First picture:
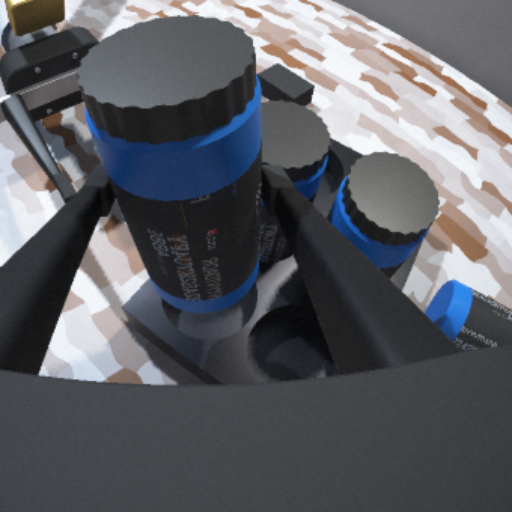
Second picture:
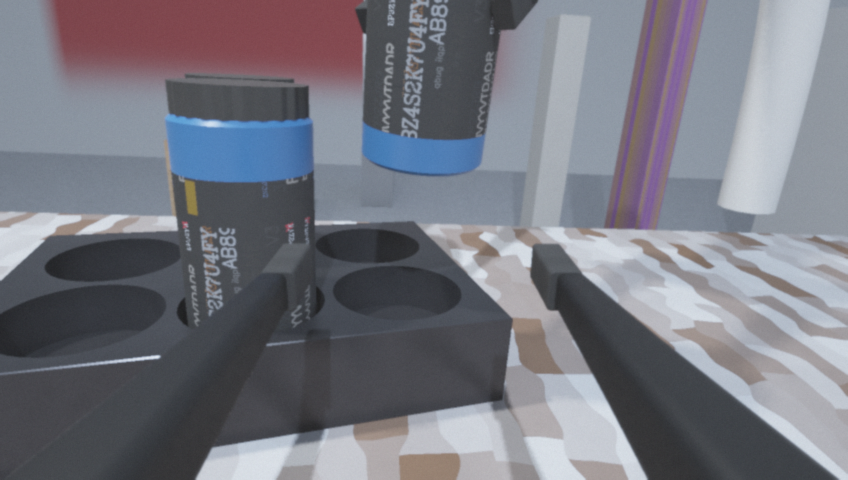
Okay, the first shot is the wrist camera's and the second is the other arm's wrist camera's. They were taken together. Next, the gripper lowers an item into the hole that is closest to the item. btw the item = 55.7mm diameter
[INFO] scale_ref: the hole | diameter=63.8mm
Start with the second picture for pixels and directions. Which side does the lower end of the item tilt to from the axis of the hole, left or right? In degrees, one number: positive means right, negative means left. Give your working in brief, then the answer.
Lower end at [421, 158]
50 mm back along its center line: [432, 43]
If it were straight, that would be at [428, 43]
The difference has a component of 4.0 px right
At about 2.34 px/mm, that's 4.0 / 2.34 = 1.7 mm
Its back end leans asin(1.7 / 50) = 2° that way, so its lower end points left
So: -2
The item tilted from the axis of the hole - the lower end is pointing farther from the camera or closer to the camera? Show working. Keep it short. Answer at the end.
If it were straight, the item would be seen about 80° from end-on
It's seen about 74° from end-on
Its back end leans 80 - 74 = 6° closer to the camera, so its lower end points farther from the camera
So: Farther
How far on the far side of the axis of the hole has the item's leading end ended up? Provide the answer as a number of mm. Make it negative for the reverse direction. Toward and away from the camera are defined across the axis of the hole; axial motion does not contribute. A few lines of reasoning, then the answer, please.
The second picture: lower end at [421, 158], hole at [397, 289]
The first picture: lower end at [203, 264], hole at [209, 294]
Let g be the gap along the axis, d the offset away from the second picture's camera, and s the offset to the right in the second picture
s ≈ 8.3 mm
In the second picture it looks 61.1 mm out along the axis: 0.91 g + 0.42 d - 0.01 s = 61.1
In the first picture it looks 15.1 mm out along the axis: 0.37 g - 0.74 d - 0.56 s = 15.1
Solving: g = 64.6 mm, d = 5.6 mm
So: 5.6
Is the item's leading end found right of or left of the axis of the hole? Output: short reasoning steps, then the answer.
Lower end at [421, 158], hole at [397, 289]
Gap along the axis ≈ 64.6 mm
Pushed straight in, it lands at [414, 285]
Its miss has a component of 16.5 px right
Scale that way ≈ 1.99 px/mm
Offset = 16.5 / 1.99 = 8.3 mm
So: Right
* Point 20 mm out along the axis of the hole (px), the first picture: [209, 282]
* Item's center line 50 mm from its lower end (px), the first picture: [192, 203]
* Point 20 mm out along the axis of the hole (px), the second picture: [399, 251]
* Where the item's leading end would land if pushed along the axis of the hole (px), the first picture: [204, 307]
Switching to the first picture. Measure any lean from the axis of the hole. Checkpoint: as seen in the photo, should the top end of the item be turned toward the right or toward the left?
right
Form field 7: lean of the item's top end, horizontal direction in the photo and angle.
Left, 5°
